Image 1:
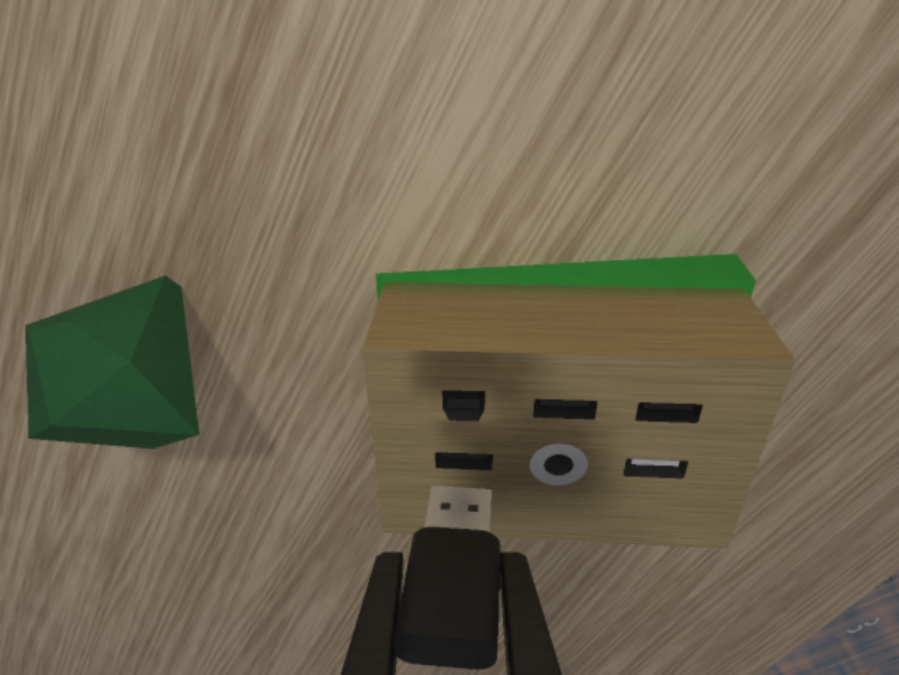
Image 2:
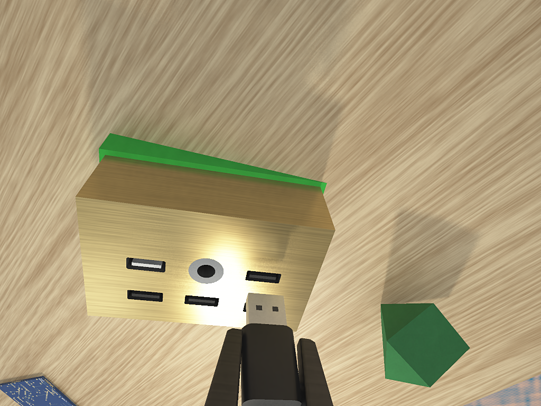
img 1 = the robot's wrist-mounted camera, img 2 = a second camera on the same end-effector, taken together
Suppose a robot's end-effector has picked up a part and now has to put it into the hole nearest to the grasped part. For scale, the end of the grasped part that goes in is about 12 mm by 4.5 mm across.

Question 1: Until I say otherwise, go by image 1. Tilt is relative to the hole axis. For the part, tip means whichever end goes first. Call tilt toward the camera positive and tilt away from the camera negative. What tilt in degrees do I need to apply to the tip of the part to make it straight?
+5°
